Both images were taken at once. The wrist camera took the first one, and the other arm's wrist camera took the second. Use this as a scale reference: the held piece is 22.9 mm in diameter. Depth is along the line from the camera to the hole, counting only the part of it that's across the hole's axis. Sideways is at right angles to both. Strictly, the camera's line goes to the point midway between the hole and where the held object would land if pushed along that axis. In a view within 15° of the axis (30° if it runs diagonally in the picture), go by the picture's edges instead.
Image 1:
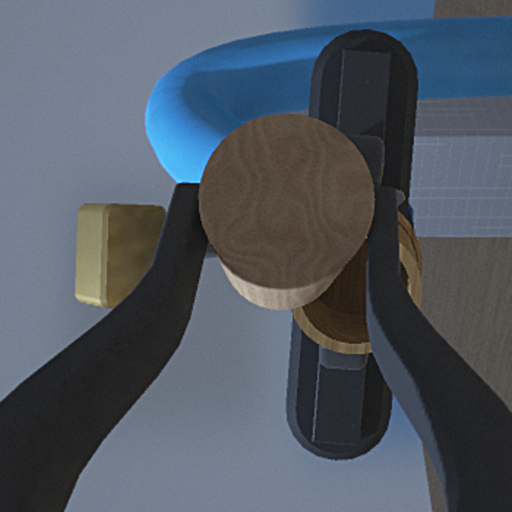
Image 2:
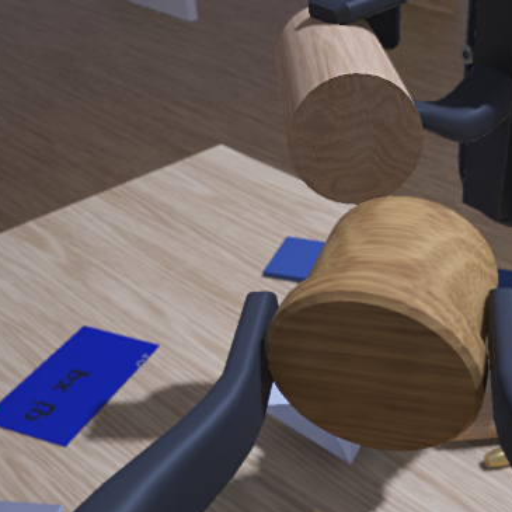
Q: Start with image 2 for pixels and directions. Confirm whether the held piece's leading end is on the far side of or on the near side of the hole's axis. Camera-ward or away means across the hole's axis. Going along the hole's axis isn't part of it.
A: near side

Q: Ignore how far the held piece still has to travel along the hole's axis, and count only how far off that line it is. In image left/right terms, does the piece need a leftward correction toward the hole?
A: No

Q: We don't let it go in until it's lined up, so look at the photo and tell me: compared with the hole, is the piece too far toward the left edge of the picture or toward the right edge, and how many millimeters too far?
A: Toward the left edge, 17 mm

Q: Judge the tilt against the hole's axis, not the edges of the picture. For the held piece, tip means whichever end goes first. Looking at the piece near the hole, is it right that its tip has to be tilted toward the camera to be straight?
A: No

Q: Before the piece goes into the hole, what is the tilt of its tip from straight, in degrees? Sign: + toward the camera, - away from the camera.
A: +16°

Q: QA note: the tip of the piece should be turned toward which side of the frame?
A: Left

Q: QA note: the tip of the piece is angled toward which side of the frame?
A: Right
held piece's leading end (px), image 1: [281, 250]
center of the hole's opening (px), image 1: [354, 291]
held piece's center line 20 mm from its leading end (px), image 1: [283, 232]
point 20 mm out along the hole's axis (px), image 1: [353, 325]
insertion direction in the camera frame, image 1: [0.05, -0.23, 0.97]
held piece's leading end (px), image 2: [356, 142]
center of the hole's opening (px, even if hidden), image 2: [410, 271]
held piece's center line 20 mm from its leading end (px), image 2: [342, 101]
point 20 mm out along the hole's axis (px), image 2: [435, 205]
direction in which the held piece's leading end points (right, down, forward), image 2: [0.19, 0.60, -0.78]
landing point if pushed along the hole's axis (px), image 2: [331, 187]
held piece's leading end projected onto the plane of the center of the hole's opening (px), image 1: [288, 232]

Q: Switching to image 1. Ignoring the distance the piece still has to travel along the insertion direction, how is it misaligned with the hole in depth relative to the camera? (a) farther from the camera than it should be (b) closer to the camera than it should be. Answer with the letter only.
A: b

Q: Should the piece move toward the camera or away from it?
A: away

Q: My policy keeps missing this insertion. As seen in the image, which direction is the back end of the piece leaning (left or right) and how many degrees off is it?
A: Right, 3 degrees
